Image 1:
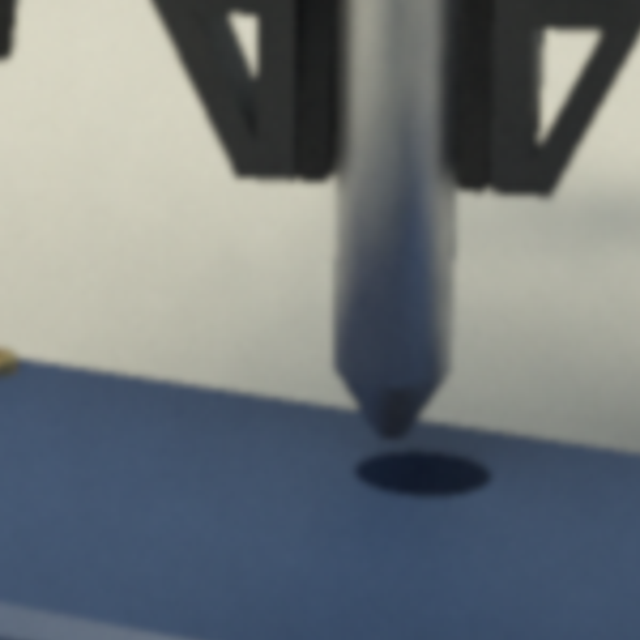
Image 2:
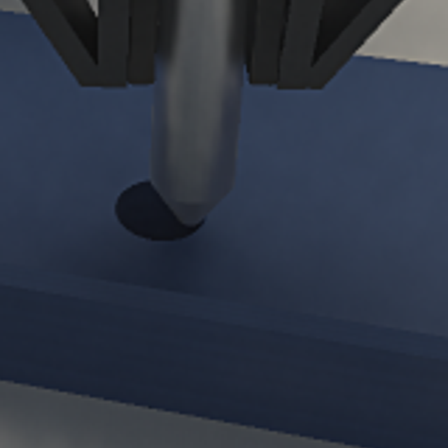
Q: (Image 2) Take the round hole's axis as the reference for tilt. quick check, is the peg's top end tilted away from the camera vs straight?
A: yes

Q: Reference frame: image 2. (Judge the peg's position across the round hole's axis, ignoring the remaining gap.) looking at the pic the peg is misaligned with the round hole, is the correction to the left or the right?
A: to the left

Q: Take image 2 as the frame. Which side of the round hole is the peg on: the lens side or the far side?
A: the lens side

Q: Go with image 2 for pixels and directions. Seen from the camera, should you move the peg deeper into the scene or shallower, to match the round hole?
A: Deeper

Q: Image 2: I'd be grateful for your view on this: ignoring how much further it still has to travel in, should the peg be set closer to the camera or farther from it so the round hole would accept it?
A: farther
